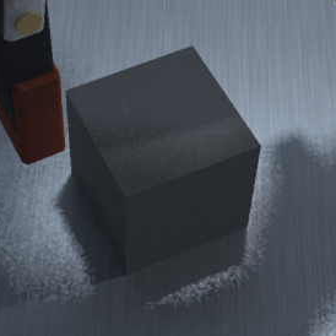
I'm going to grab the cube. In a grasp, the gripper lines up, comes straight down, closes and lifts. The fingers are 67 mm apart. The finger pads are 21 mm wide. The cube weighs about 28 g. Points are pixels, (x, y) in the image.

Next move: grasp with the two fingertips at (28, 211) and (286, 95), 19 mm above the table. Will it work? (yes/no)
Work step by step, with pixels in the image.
Way in: clear.
The fingers overlap it by 12 mm from their tips.
Width at the pads: 32 mm
Once gripped, the pads press on it head-on.
Weight: about 28 g
Center of mass: (159, 160), 0 mm horizontally from the middle of where it's gripped
The pads can hold that.
Answer: yes
